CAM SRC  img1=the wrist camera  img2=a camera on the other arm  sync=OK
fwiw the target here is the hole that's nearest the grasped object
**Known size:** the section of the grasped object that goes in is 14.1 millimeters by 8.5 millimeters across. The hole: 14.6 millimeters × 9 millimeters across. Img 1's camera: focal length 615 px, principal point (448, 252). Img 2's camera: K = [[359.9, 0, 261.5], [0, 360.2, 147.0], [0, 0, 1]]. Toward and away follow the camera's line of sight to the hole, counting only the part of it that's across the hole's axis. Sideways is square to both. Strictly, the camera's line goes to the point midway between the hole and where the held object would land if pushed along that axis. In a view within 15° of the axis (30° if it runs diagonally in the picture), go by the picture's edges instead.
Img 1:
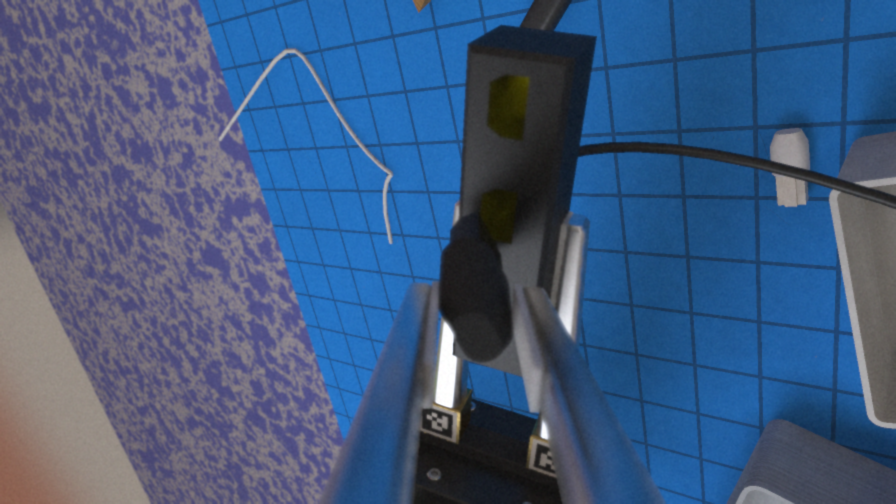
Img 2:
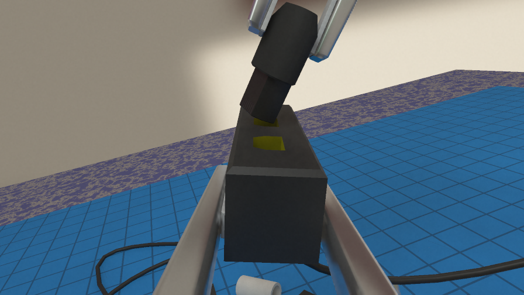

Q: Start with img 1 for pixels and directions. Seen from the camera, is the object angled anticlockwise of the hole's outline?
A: Yes
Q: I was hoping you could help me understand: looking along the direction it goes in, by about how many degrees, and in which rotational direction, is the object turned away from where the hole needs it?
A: 28° counterclockwise
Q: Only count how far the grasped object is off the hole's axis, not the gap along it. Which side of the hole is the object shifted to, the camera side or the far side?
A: The far side, 7 mm.
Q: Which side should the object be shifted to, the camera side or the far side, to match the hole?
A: The camera side, 7 mm.
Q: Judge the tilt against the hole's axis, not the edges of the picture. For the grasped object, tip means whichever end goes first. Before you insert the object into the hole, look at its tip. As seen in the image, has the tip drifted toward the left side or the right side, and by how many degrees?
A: The left side, 19 degrees
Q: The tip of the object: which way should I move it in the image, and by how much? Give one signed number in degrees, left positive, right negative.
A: -19°
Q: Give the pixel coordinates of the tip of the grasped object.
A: (474, 238)
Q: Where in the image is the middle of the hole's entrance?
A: (497, 215)
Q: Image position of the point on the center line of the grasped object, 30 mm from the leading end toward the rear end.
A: (476, 314)
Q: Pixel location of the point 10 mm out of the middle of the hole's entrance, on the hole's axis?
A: (483, 233)
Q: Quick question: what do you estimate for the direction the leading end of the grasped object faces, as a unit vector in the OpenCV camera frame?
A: [0.02, -0.54, 0.84]
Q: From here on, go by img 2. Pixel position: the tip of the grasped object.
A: (254, 113)
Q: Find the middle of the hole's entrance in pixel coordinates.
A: (265, 121)
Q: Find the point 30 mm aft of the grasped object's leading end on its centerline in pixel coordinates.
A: (291, 31)
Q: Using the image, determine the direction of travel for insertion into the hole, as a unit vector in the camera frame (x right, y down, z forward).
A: [-0.05, 0.96, 0.29]
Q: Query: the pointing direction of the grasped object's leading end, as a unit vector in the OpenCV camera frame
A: [-0.41, 0.87, 0.28]
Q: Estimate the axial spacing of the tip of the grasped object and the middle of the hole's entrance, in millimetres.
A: 4 mm
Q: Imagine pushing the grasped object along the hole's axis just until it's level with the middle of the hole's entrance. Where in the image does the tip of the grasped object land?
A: (254, 124)
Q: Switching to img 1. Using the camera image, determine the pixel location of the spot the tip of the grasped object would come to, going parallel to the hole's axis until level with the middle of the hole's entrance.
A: (479, 231)
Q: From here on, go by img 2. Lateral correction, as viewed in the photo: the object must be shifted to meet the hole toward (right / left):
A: Right
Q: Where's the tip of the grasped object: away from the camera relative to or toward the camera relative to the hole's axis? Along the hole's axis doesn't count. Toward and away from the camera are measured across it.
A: Toward
